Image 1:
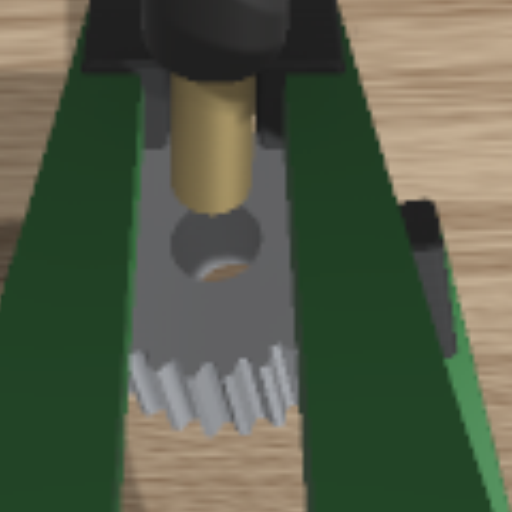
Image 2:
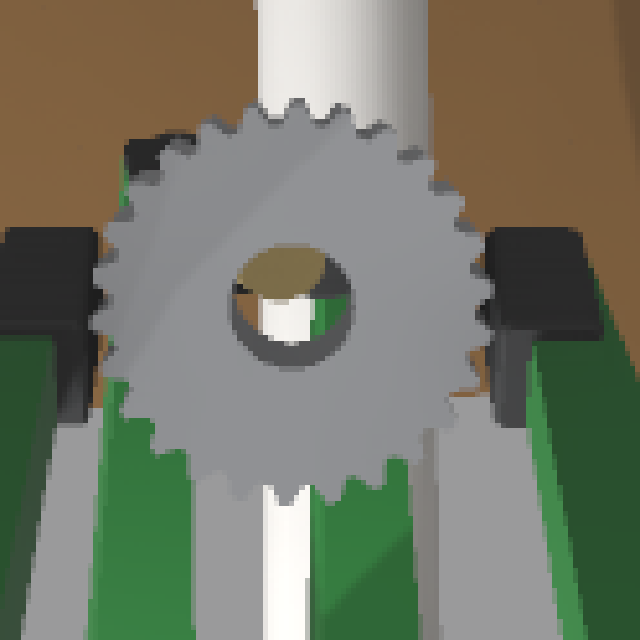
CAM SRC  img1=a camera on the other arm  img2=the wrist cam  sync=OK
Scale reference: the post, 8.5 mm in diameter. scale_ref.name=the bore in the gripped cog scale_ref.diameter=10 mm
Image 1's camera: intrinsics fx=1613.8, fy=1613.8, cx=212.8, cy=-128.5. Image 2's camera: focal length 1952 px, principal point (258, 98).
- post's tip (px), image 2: (280, 255)
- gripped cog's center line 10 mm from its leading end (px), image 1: (229, 289)
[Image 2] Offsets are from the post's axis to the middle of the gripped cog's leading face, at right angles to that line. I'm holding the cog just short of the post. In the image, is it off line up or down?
down
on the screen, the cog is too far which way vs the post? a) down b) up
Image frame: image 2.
a
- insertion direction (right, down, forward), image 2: [-0.15, -0.03, 0.99]
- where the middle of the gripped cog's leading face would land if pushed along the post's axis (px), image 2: (274, 271)
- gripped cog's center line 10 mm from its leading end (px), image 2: (291, 301)
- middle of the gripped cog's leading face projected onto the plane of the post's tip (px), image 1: (216, 191)
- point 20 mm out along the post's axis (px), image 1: (209, 282)
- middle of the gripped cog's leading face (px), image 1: (215, 240)
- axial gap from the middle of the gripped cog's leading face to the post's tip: 9.1 mm
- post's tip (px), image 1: (211, 180)
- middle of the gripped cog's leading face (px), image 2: (291, 284)
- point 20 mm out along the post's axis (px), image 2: (321, 282)
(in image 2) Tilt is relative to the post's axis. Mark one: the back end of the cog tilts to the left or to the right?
left
